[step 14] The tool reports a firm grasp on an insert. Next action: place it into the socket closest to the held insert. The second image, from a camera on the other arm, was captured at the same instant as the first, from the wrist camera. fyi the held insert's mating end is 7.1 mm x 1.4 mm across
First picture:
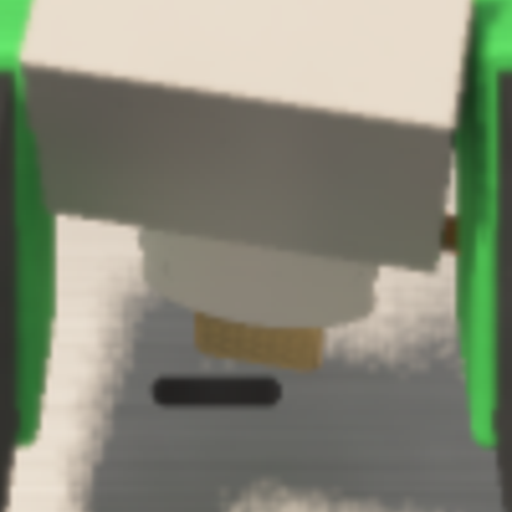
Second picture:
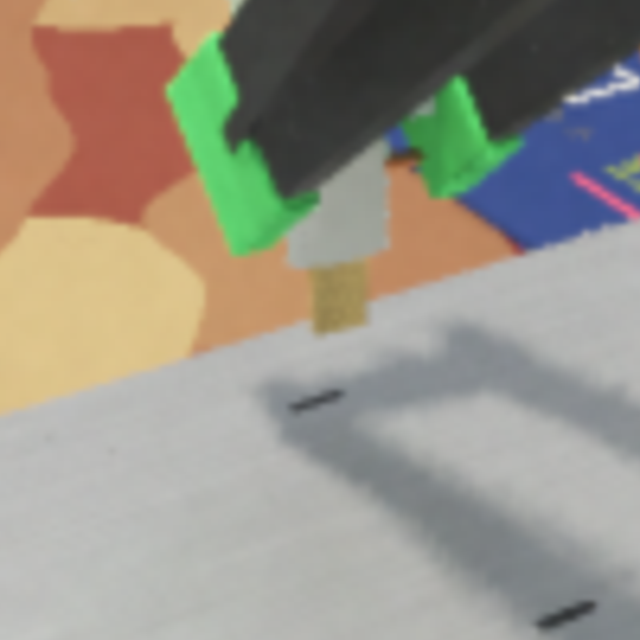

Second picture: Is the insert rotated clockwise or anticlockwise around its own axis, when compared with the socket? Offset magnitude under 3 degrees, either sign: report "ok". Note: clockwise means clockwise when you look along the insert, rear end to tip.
clockwise
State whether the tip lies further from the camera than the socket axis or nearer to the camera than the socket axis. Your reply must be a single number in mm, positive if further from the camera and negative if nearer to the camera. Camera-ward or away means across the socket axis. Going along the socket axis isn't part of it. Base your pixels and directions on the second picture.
0
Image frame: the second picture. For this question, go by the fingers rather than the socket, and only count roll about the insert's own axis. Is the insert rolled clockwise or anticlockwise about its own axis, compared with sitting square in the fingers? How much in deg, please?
clockwise, 10 degrees
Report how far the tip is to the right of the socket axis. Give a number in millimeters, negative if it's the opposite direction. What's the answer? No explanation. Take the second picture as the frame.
3
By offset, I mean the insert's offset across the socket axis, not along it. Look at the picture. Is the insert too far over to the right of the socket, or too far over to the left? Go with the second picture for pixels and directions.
right
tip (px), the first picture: [259, 352]
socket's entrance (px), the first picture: [216, 391]
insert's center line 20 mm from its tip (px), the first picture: [256, 198]
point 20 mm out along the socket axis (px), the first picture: [212, 259]
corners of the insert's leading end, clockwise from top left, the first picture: [198, 330], [323, 350], [320, 374], [194, 354]
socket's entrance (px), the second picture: [317, 400]
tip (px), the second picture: [340, 328]
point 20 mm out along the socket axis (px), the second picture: [315, 246]
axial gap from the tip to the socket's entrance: 9 mm
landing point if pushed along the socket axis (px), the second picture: [340, 399]
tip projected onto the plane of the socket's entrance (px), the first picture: [259, 410]
